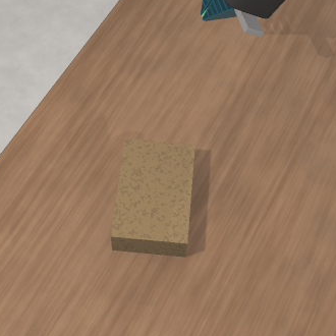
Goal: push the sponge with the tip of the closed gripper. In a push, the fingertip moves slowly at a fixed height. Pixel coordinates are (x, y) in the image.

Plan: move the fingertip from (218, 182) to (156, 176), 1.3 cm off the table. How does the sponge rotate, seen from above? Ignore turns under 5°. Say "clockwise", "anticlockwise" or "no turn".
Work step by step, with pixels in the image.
In the image, it goes mostly left.
The center of mass is at (154, 196).
The push's line passes above the center of mass.
Pushing left, above the center of mass, turns it counterclockwise.
Answer: anticlockwise
